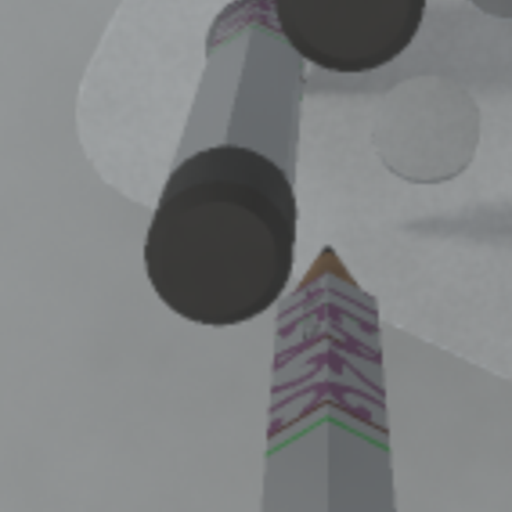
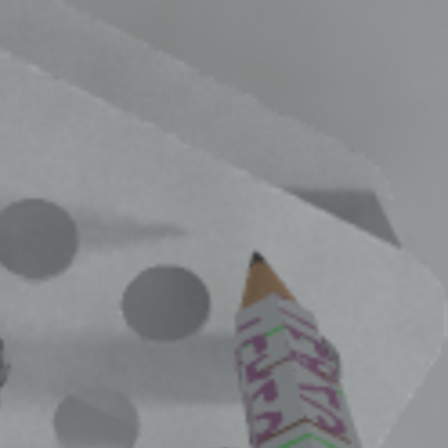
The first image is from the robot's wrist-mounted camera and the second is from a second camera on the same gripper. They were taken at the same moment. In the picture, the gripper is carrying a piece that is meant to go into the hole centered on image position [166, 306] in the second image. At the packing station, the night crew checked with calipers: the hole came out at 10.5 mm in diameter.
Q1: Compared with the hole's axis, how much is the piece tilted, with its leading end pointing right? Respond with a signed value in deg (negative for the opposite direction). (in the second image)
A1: 0.8
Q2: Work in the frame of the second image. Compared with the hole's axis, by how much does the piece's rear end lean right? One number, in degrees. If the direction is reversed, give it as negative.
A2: -0.8
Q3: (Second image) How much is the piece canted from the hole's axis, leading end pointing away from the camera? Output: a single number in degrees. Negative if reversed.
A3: -1.4
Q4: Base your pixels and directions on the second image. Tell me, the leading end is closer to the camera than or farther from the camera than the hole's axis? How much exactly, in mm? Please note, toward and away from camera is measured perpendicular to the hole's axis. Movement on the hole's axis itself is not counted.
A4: 7.0 mm closer
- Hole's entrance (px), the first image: [427, 130]
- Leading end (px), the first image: [327, 250]
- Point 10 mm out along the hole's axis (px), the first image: [433, 158]
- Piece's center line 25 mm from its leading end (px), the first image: [328, 344]
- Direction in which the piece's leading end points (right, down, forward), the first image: [-0.06, -0.07, 1.00]
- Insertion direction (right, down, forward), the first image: [-0.06, -0.09, 0.99]
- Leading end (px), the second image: [256, 254]
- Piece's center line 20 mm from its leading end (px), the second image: [272, 329]
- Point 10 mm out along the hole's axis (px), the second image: [170, 340]
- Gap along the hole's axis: 7.0 mm
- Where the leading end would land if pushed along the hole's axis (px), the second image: [250, 233]
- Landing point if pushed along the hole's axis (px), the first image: [328, 227]
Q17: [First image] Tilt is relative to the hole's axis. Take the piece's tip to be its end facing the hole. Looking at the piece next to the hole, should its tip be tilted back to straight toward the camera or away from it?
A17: Its tip should be tilted back toward the camera.
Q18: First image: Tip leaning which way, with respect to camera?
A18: Away from the camera.
